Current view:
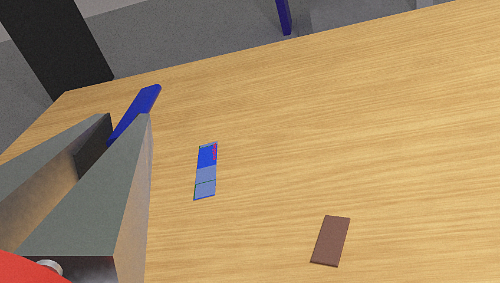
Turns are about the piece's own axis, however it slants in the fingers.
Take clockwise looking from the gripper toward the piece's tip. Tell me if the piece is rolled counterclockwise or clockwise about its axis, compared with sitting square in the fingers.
counterclockwise
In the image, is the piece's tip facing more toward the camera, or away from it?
away
